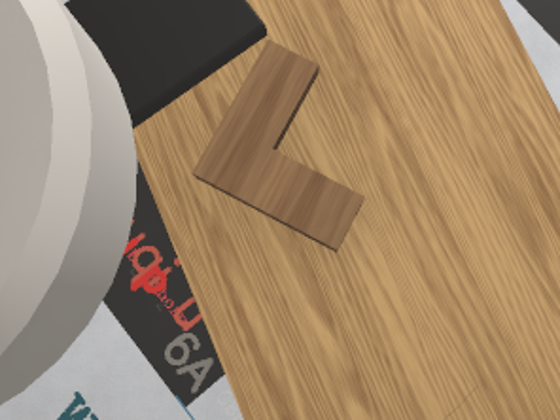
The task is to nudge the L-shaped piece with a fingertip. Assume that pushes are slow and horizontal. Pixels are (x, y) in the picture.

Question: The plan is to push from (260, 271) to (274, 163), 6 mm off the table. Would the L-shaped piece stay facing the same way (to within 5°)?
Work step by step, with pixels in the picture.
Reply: In the picture, it goes mostly up.
The center of mass is at (275, 152).
The push's line passes through the center of mass.
Pushing up, through the center of mass, slides it with almost no turn.
Answer: Yes.
